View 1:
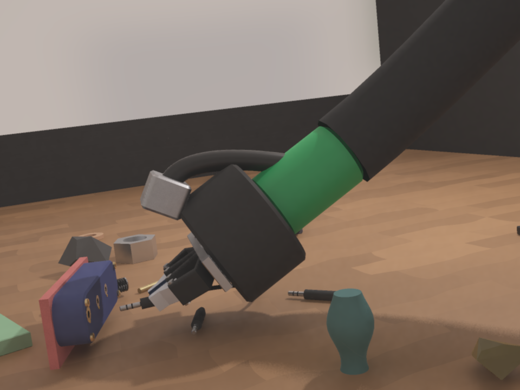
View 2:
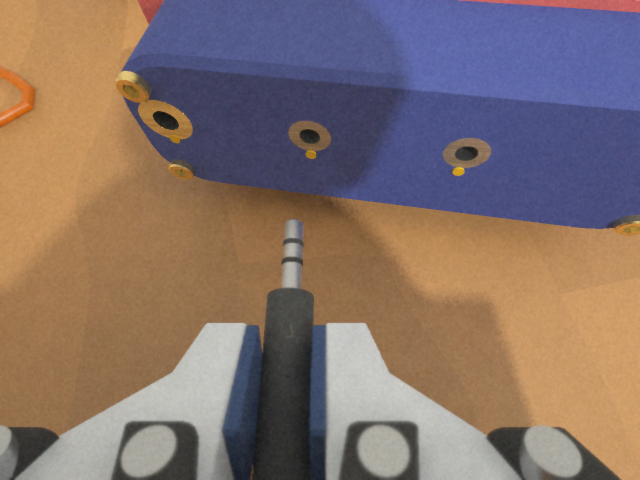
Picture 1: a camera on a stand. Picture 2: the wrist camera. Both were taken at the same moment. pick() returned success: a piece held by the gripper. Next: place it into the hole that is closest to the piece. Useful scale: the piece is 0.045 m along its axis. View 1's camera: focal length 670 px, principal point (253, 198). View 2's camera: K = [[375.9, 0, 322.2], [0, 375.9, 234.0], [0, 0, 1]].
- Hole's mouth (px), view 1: (97, 300)
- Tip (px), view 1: (119, 308)
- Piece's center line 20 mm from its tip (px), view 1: (149, 301)
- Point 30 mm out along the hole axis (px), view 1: (143, 295)
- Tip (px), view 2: (294, 222)
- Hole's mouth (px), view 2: (309, 136)
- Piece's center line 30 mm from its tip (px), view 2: (285, 408)
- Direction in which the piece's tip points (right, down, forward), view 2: [0.00, -0.85, 0.53]
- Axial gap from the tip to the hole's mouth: 13.8 mm
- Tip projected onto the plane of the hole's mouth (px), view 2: (308, 161)
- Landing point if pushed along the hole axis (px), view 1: (99, 311)
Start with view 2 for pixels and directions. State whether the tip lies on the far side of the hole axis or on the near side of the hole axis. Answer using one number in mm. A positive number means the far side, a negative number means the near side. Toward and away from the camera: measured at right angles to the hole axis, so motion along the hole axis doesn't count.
6.9
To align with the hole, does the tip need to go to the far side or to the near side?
Near side
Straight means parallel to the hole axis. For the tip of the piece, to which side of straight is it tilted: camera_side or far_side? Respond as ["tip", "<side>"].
["tip", "far_side"]
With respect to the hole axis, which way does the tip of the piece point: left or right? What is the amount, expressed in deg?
Left, 8.6°
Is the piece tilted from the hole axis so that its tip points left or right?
Left
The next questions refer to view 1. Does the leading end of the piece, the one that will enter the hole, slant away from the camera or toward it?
toward
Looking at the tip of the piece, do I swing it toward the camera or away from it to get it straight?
Away
